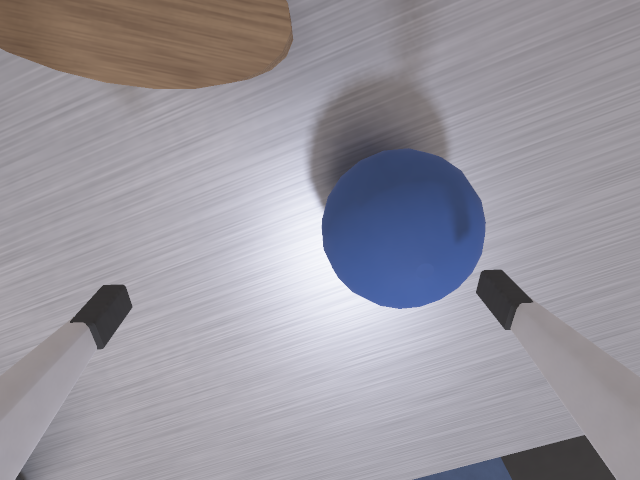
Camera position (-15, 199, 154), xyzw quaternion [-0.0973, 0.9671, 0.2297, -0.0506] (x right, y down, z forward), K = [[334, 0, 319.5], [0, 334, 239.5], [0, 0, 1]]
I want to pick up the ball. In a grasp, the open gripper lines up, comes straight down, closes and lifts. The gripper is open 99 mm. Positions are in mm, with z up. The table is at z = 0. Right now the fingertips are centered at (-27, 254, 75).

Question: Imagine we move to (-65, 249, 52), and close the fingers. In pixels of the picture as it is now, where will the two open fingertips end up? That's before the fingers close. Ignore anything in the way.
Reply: (272, 259) and (546, 249)

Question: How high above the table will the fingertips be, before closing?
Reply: 52 mm

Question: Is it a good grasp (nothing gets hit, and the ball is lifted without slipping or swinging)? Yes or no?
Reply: No

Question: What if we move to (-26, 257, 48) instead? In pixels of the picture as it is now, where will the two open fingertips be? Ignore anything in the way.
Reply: (160, 257) and (434, 247)

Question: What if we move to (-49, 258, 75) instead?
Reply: (208, 319) and (535, 305)

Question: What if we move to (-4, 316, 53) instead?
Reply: (99, 378) and (340, 366)

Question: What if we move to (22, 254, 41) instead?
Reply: (24, 216) and (308, 208)
